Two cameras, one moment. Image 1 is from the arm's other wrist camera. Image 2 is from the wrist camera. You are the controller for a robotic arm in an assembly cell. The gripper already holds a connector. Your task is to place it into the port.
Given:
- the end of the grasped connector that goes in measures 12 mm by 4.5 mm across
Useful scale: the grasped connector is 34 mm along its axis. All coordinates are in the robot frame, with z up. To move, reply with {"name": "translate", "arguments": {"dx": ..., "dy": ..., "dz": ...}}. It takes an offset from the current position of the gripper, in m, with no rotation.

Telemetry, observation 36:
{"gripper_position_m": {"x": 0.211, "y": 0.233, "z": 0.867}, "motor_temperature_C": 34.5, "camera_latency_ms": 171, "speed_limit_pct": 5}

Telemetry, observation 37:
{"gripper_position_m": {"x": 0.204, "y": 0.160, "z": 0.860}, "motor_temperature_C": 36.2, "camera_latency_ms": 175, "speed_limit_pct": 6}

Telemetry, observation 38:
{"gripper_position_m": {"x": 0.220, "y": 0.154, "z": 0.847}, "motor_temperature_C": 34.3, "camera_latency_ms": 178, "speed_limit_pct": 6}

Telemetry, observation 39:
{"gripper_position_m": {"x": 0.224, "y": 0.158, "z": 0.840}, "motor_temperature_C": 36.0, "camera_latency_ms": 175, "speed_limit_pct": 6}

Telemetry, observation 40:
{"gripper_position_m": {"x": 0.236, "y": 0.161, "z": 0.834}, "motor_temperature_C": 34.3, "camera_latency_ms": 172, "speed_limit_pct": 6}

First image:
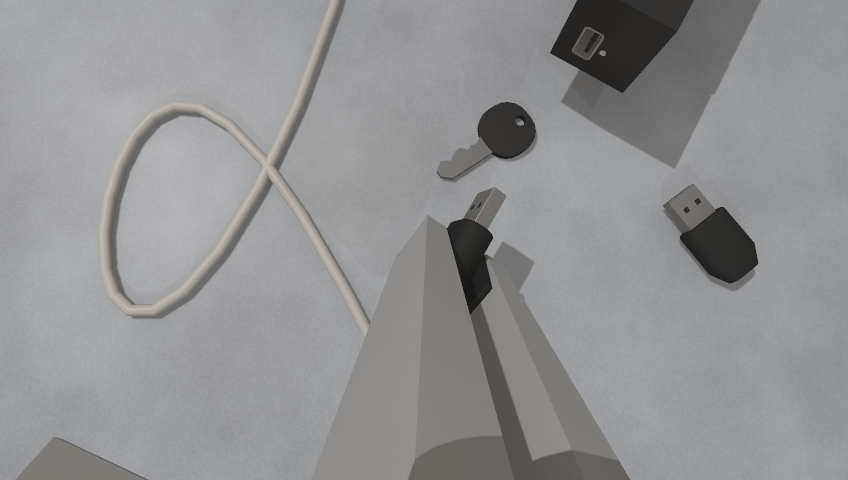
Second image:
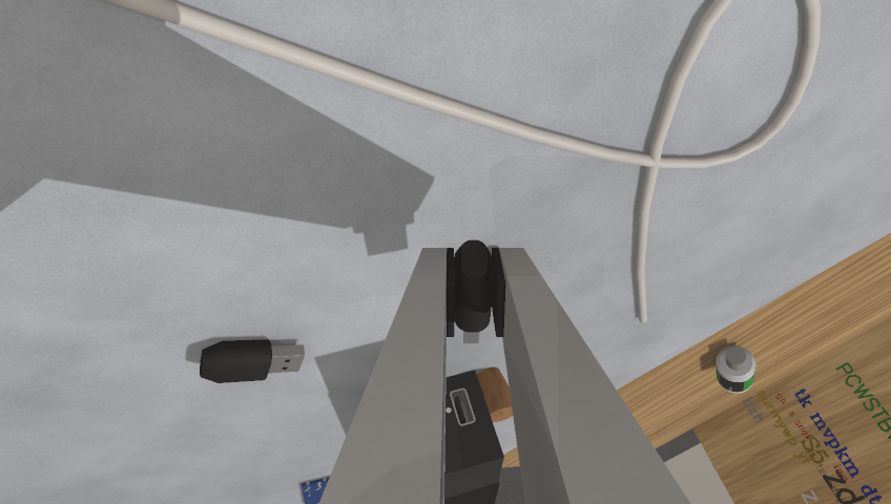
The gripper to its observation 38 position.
{"name": "translate", "arguments": {"dx": -0.016, "dy": -0.007, "dz": 0.013}}
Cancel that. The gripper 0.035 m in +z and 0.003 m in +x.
{"name": "translate", "arguments": {"dx": 0.003, "dy": 0.000, "dz": 0.035}}
